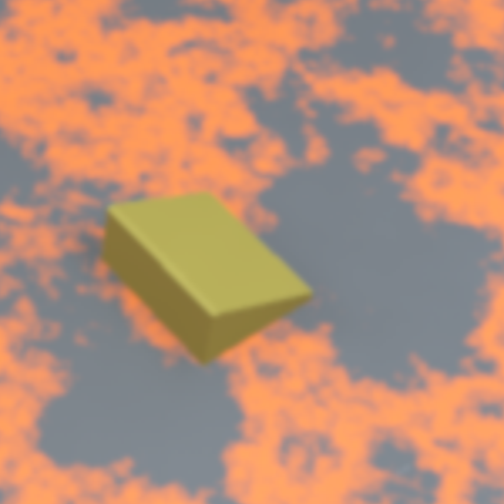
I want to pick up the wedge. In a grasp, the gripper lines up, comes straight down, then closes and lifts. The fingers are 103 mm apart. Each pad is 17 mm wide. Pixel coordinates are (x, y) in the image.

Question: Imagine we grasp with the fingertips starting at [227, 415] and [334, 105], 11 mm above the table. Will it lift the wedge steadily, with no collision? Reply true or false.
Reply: false
